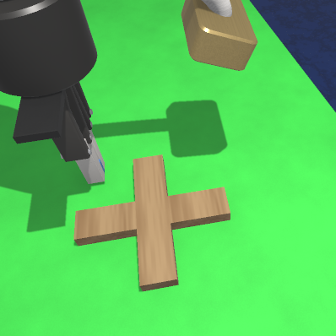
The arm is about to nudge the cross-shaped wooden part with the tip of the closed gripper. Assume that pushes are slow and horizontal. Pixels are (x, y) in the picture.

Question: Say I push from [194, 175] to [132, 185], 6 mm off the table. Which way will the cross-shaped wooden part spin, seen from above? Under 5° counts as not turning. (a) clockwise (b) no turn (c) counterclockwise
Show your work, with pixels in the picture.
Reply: In the picture, it goes mostly left.
The center of mass is at [153, 215].
The push's line passes above the center of mass.
Pushing left, above the center of mass, turns it counterclockwise.
Answer: c
